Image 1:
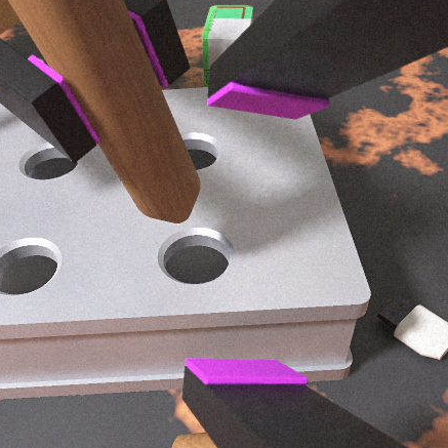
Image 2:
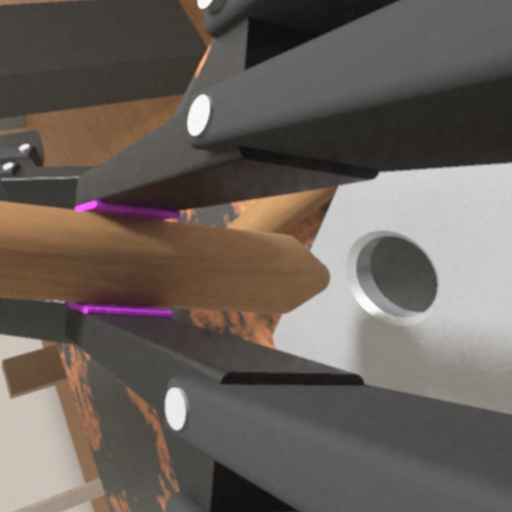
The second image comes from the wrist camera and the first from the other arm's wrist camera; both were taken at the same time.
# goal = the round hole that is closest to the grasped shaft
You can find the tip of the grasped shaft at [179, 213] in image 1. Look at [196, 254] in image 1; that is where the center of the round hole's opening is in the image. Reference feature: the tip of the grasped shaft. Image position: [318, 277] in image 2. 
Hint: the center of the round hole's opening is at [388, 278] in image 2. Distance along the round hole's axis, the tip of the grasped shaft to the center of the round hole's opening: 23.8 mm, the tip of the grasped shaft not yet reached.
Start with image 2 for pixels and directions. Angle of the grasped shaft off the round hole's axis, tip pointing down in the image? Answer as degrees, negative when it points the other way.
16.6

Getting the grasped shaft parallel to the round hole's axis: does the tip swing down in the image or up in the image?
up
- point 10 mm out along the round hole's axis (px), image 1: [194, 234]
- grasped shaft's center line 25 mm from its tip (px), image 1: [153, 164]
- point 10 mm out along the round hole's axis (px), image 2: [361, 286]
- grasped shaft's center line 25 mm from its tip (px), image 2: [238, 270]
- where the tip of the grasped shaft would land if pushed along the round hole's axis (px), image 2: [384, 258]
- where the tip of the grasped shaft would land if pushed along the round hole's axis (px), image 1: [184, 263]
